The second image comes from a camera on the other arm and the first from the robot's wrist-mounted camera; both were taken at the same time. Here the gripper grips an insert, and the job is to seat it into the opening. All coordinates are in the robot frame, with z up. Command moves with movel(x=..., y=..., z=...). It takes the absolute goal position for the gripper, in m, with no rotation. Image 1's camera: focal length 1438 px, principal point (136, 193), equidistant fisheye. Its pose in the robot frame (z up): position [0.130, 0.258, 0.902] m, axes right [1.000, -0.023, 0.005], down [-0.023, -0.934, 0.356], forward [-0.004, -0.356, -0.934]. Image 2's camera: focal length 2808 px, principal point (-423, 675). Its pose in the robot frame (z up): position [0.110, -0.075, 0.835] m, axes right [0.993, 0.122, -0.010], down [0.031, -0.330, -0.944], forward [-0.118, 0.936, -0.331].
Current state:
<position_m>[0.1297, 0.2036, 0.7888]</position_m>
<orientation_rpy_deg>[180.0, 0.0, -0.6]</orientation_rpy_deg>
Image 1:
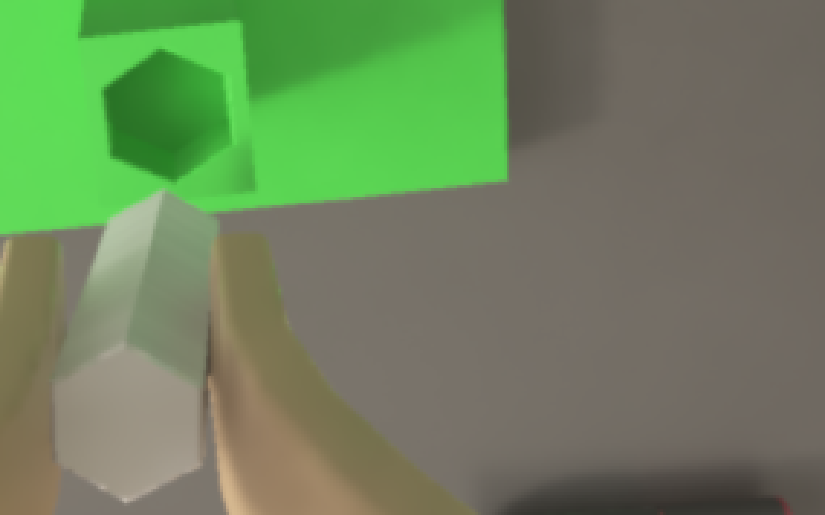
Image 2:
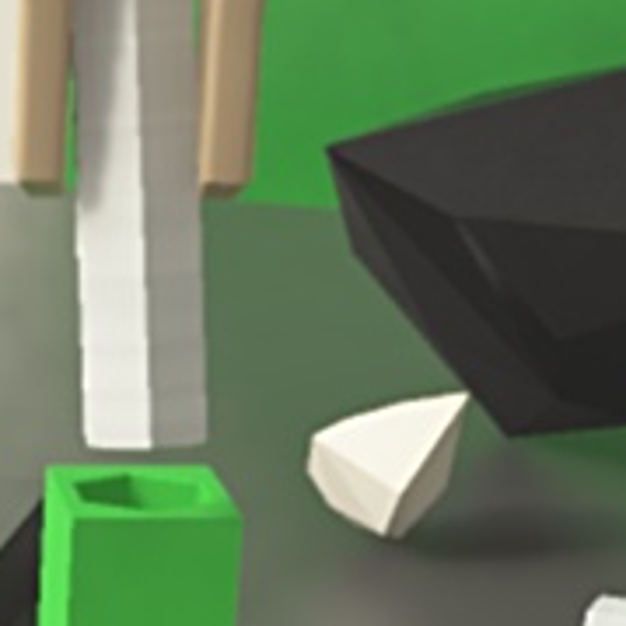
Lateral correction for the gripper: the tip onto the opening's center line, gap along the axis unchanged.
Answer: movel(x=0.1305, y=0.2153, z=0.7888)
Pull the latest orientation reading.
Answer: [180.0, 0.0, -0.6]
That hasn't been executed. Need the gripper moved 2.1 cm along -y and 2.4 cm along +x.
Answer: movel(x=0.1537, y=0.1826, z=0.7888)
